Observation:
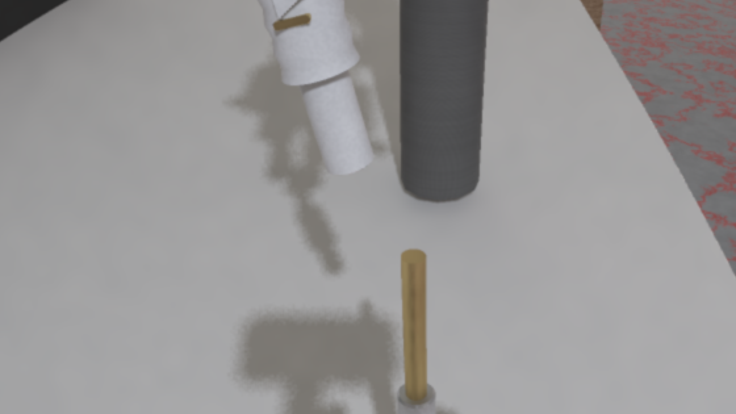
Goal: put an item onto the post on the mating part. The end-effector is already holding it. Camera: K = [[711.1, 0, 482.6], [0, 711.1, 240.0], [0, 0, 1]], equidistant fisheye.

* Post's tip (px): (413, 256)
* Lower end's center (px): (350, 163)
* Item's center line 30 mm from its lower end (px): (305, 16)
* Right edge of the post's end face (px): (426, 255)
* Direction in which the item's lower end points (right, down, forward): [0.19, 0.81, 0.55]
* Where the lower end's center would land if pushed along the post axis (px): (355, 244)
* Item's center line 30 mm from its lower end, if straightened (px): (344, 11)
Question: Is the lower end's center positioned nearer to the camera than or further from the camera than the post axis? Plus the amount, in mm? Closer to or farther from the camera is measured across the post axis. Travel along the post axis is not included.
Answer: Further, 5.1 mm
